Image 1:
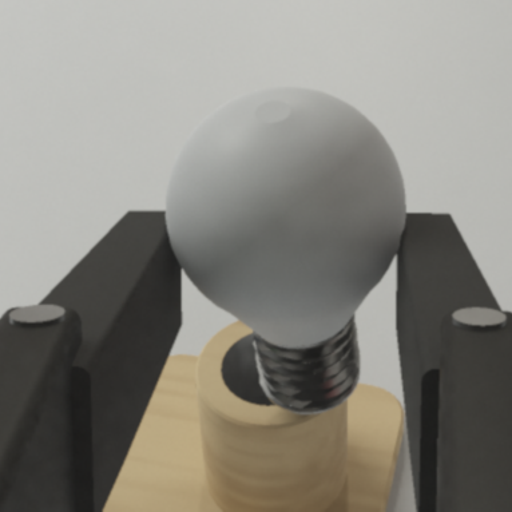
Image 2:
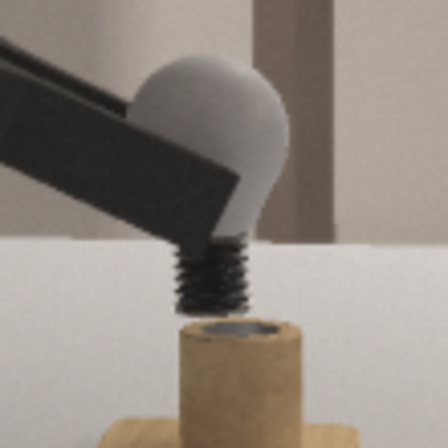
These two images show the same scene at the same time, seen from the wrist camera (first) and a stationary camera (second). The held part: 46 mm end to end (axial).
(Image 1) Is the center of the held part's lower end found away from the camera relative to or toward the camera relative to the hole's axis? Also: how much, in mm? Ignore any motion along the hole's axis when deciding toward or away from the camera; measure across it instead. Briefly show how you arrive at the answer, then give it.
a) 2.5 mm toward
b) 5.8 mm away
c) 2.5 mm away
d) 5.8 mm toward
Image 1: bottom at (311, 376), hole at (271, 366)
Image 2: bottom at (212, 313), hole at (240, 329)
Let g be the gap along the axis, d the offset away from image 1's camera, and s the offset to the right in image 1
s ≈ 5.4 mm
In image 1 it looks -1.7 mm out along the axis: 0.67 g + 0.74 d - 0.02 s = -1.7
In image 2 it looks 2.7 mm out along the axis: 0.98 g + 0.03 d - 0.19 s = 2.7
Solving: g = 4.0 mm, d = -5.8 mm
Answer: d
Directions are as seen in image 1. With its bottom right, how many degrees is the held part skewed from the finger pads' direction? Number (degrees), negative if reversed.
5
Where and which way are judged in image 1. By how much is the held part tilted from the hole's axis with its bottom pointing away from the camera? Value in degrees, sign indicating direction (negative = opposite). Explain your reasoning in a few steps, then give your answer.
If it were straight, the held part would be seen about 42° from end-on
It's seen about 41° from end-on
Its top leans 42 - 41 = 1° toward the camera, so its bottom points away from the camera
Answer: 1
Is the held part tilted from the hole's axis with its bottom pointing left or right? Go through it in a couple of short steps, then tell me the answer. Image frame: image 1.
Bottom at (311, 376)
30 mm back along its center line: (287, 213)
If it were straight, that would be at (308, 208)
The difference has a component of 21.1 px left
At about 8.24 px/mm, that's 21.1 / 8.24 = 2.6 mm
Its top leans asin(2.6 / 30) = 5° that way, so its bottom points right
Answer: right
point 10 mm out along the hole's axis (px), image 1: (269, 316)
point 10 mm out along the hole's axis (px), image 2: (240, 273)
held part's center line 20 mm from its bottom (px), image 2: (208, 199)
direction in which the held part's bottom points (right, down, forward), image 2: [0.04, 1.00, 0.01]
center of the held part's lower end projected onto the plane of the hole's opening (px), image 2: (213, 335)
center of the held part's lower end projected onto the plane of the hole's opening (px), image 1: (311, 396)
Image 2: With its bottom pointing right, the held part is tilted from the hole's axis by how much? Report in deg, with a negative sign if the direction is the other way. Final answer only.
2
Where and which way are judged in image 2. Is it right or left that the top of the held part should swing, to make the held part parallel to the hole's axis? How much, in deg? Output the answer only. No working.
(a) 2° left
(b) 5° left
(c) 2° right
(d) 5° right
c
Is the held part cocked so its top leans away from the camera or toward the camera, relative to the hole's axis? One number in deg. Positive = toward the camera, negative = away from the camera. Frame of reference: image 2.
-5
